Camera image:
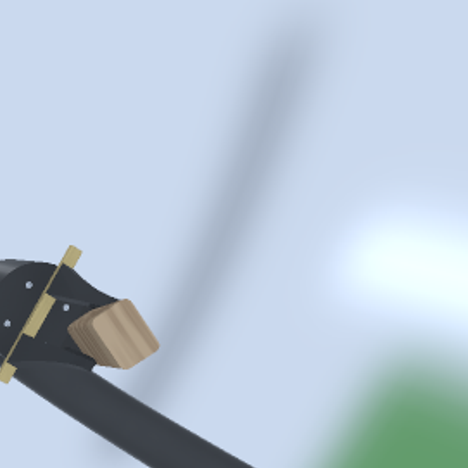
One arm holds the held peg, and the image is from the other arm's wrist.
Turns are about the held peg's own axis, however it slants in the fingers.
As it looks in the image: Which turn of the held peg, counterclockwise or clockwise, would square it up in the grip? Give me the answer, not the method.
Counterclockwise
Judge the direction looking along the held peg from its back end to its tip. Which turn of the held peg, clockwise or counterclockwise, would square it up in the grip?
Clockwise
